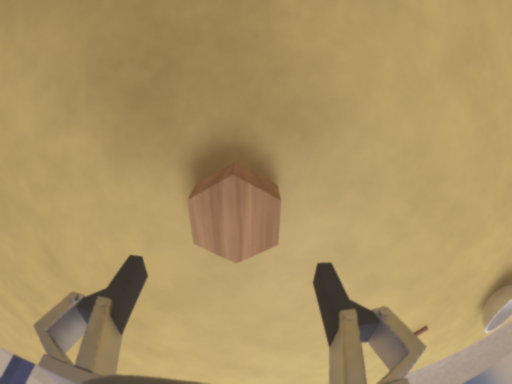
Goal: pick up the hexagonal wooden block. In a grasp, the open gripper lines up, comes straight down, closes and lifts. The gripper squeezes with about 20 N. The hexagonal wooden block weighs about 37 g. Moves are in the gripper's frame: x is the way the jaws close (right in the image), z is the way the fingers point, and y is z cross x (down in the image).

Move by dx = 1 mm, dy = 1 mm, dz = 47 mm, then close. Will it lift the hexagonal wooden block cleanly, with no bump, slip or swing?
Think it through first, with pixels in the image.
Open fingertips: (172, 221) and (301, 224)
Their height above the table: 19 mm
Way in: clear.
The fingers overlap it by 4 mm from their tips.
Width at the pads: 55 mm
Once gripped, the pads press on it head-on.
Weight: about 37 g
Center of mass: (235, 214), 2 mm horizontally from the middle of where it's gripped
The pads can hold that.
Answer: Yes
